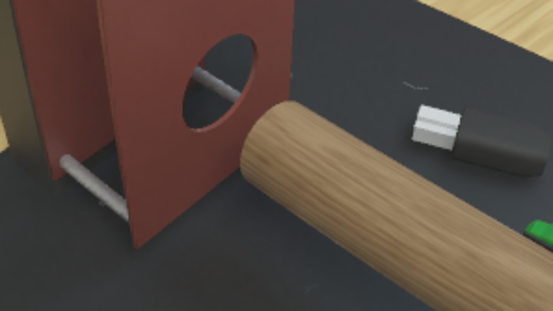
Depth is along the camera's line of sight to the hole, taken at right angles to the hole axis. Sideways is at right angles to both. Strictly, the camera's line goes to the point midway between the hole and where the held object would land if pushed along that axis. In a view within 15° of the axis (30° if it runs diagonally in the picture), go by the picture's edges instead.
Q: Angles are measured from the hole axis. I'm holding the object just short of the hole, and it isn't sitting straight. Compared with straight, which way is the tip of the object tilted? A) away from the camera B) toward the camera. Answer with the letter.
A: A

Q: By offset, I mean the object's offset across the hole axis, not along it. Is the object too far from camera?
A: Yes

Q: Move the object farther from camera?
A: No

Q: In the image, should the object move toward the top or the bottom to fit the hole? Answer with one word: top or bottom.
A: top
